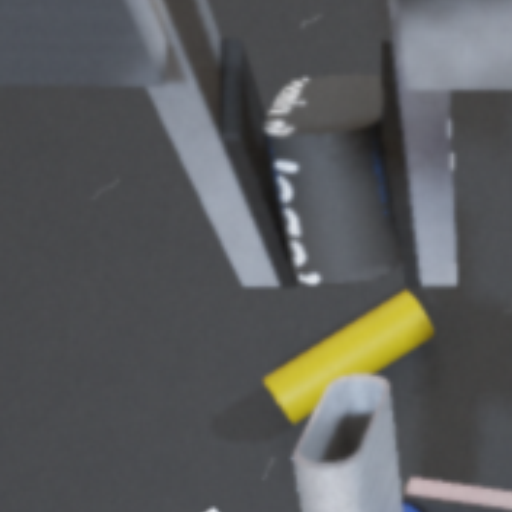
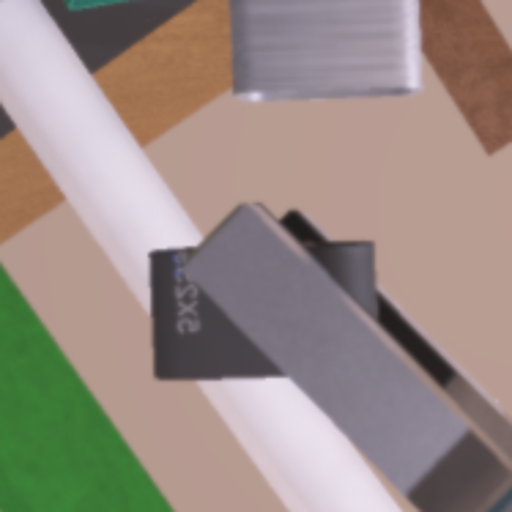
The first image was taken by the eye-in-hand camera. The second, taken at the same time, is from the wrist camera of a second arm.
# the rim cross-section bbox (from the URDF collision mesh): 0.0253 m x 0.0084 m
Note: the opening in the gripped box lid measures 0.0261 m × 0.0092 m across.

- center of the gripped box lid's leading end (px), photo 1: (353, 241)
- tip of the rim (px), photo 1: (343, 418)
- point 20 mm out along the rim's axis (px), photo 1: (323, 270)
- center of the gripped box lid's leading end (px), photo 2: (262, 245)
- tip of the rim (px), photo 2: (329, 94)
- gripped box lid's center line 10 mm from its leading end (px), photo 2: (266, 320)
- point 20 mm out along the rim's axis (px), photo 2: (336, 241)
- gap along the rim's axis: 20.1 mm
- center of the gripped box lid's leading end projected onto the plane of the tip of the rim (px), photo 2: (256, 95)
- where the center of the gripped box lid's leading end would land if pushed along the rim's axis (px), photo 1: (370, 385)

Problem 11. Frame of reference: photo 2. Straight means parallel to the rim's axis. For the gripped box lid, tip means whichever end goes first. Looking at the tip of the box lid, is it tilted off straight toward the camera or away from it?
Toward

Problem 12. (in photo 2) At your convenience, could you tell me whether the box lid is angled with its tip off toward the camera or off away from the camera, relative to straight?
Toward

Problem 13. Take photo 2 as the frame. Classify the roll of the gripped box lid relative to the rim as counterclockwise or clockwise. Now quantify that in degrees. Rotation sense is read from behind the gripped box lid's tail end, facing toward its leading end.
counterclockwise, 8.7°
